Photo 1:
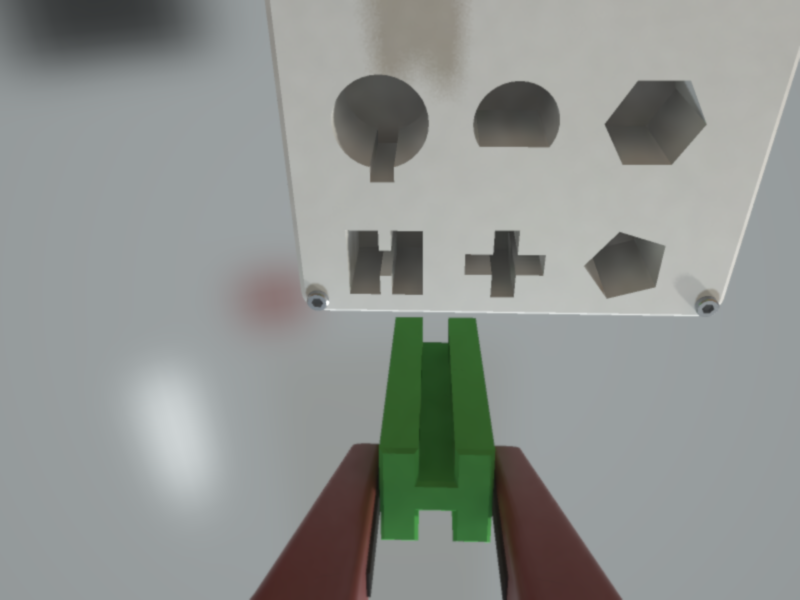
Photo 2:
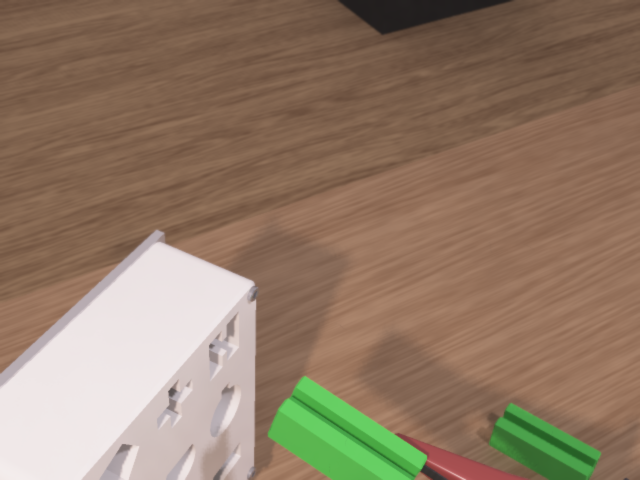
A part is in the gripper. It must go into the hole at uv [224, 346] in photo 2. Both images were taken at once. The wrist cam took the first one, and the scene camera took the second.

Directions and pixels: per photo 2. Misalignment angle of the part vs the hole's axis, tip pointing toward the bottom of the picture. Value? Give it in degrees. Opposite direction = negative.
-8

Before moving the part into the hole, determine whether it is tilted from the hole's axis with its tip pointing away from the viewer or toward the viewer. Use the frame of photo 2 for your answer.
Toward

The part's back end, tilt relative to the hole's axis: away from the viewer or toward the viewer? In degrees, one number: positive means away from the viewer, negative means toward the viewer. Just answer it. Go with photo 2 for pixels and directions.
+11

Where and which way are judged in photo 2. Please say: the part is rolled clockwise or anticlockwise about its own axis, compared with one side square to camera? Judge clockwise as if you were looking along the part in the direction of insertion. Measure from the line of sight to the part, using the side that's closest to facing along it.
Clockwise

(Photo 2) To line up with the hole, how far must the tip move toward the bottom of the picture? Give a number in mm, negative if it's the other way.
-11.2

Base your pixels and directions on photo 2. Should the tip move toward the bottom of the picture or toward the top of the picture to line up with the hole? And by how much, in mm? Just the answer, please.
11.2 mm up

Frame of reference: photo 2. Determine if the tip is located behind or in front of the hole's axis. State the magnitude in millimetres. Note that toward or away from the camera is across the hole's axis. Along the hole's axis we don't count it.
10.6 mm in front

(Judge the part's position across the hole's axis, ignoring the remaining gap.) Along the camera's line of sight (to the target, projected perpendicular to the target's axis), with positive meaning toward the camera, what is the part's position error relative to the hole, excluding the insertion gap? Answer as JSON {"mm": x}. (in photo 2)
{"mm": 10.6}
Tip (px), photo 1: [435, 352]
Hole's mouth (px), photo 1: [385, 263]
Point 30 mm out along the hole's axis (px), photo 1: [377, 324]
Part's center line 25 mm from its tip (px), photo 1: [435, 403]
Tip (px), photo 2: [284, 405]
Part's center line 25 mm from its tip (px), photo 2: [338, 440]
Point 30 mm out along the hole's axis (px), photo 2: [286, 374]
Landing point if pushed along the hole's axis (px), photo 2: [203, 367]
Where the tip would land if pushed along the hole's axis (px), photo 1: [436, 269]
